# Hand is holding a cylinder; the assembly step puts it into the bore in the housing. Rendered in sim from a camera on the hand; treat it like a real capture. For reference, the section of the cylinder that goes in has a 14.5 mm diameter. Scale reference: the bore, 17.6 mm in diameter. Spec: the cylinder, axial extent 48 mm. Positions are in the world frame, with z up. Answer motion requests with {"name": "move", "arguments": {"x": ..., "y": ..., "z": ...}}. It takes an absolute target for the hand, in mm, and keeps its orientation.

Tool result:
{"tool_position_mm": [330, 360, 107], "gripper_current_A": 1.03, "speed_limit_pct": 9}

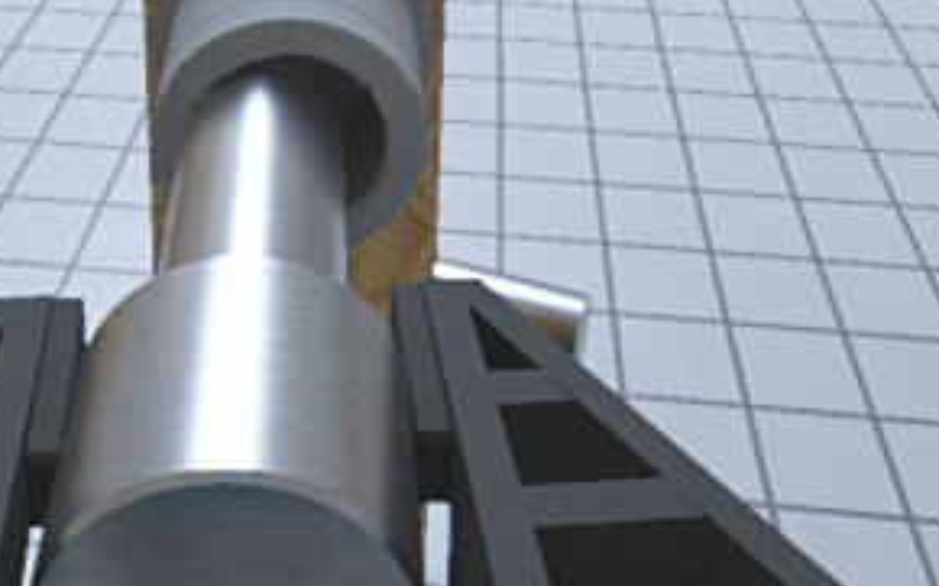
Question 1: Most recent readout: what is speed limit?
9%

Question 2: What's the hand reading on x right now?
330
